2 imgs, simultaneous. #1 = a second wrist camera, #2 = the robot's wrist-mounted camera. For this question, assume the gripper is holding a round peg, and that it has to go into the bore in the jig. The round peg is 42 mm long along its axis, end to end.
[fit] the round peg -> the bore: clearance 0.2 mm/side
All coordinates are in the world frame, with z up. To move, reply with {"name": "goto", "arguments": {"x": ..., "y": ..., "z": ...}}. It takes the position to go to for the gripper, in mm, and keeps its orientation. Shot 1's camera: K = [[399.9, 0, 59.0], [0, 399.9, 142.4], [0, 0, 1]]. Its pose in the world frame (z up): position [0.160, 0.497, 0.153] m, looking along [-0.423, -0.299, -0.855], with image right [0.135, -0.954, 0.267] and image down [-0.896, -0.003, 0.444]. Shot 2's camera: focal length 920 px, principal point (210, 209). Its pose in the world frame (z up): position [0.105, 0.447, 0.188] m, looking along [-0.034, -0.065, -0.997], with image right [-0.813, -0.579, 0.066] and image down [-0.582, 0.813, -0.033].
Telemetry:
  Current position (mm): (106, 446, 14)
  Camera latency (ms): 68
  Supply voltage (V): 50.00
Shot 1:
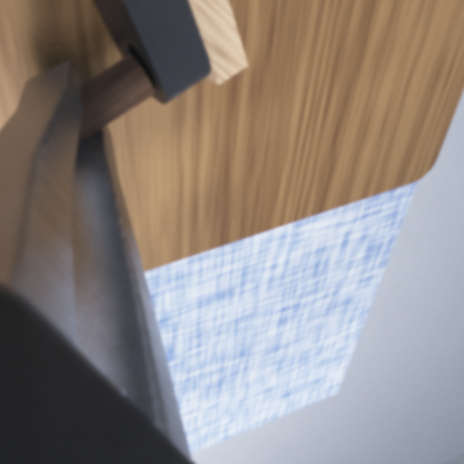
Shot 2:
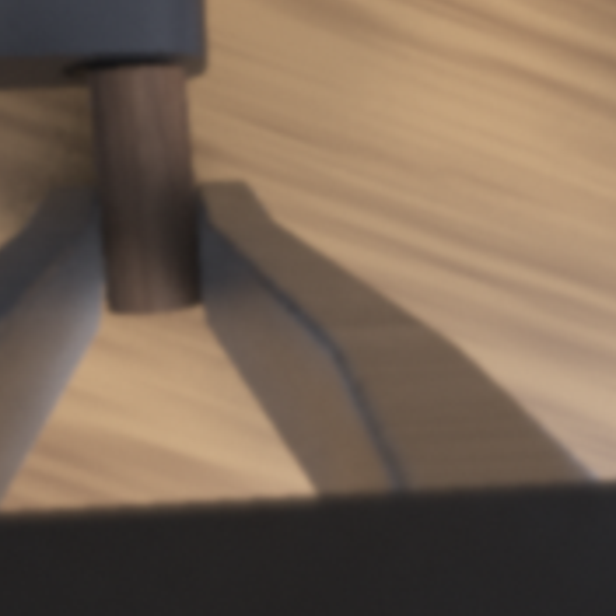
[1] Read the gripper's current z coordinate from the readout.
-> 14 mm
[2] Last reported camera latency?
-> 68 ms
